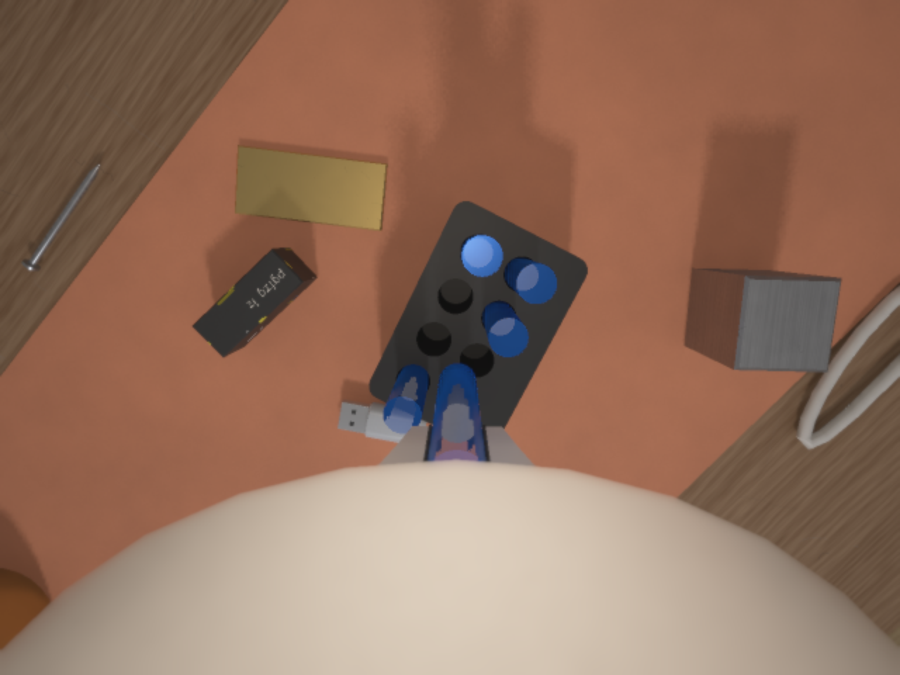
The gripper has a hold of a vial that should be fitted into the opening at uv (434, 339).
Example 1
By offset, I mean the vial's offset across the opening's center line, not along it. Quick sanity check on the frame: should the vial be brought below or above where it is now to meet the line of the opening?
Above
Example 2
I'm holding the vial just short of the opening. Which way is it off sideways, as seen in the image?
Right.
